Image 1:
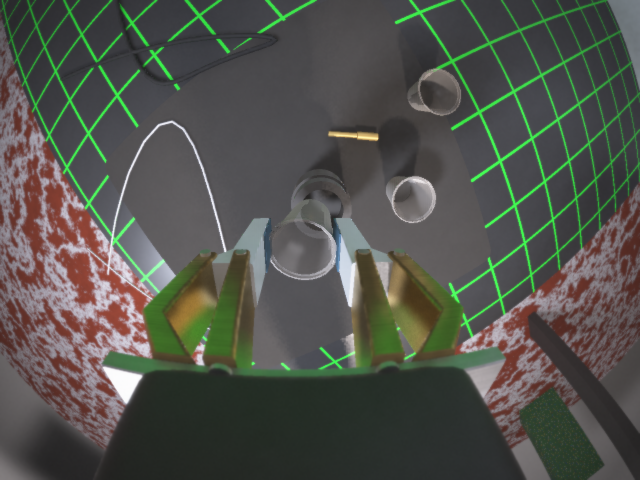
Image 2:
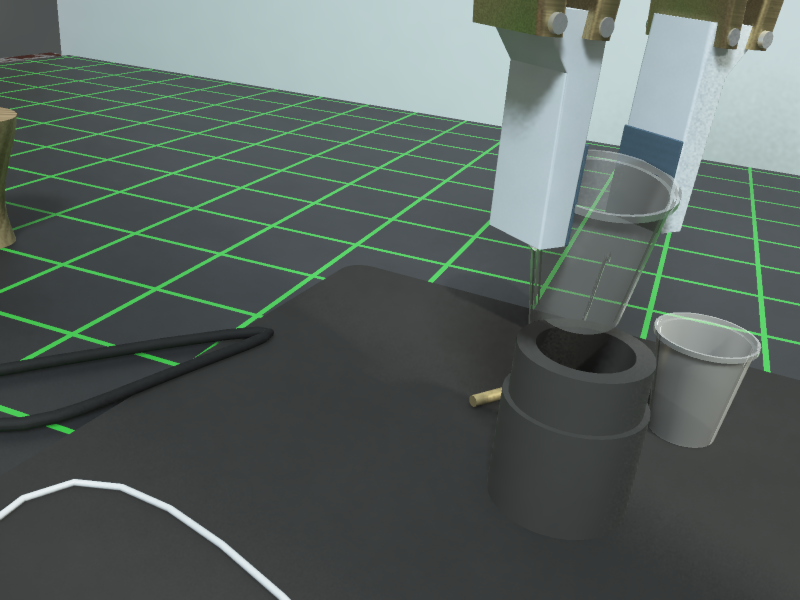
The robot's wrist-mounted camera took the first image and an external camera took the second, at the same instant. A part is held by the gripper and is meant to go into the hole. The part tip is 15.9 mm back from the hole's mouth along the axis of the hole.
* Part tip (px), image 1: (311, 217)
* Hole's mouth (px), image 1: (321, 210)
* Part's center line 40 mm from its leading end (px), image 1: (302, 248)
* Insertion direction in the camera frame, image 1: [-0.03, -0.37, 0.93]
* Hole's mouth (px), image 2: (585, 348)
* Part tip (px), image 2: (577, 307)
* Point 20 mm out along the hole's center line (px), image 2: (597, 291)
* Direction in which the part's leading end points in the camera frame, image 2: [-0.07, 0.81, 0.59]
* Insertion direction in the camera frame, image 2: [-0.09, 0.91, 0.41]
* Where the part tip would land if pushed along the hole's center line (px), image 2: (568, 353)
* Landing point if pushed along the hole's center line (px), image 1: (311, 210)
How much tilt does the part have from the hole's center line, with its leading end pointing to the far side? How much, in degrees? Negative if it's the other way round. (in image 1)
-8
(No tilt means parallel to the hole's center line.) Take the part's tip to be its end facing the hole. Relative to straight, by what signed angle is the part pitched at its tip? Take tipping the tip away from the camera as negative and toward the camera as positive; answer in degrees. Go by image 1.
+8°
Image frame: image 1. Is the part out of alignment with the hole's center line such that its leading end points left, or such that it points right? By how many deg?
Right, 8 deg
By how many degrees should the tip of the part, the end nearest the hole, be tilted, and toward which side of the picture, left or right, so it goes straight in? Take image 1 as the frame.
8° to the left
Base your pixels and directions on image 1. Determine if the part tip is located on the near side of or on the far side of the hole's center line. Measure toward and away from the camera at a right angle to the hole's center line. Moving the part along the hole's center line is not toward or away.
Near side
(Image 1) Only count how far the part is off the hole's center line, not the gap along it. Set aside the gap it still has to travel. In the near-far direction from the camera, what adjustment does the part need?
Move it farther from the camera.
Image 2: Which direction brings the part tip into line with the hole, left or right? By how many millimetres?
Right, 5.1 mm
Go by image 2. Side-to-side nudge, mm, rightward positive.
5.1 mm
